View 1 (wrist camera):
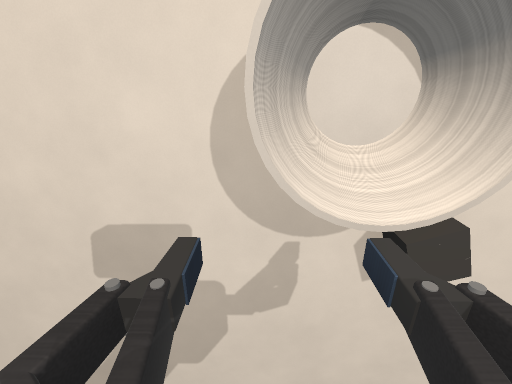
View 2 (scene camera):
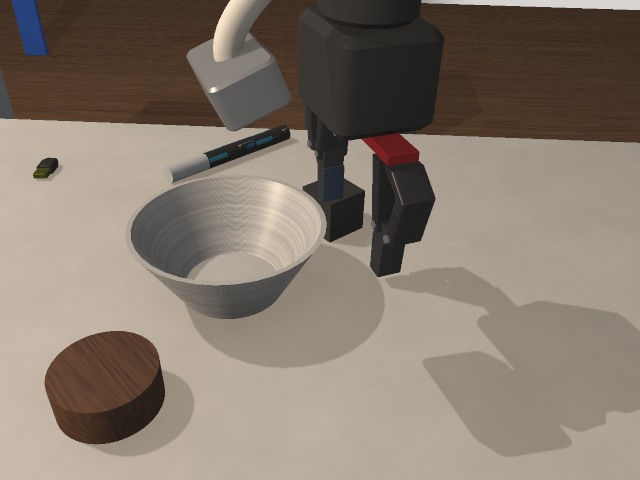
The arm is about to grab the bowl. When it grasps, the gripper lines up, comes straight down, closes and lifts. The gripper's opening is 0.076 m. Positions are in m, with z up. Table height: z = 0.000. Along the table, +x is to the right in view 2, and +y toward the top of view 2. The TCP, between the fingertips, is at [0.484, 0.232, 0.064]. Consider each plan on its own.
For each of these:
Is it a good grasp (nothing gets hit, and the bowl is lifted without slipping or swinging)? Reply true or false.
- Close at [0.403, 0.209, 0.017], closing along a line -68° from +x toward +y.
false
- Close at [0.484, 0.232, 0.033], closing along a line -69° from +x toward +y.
false
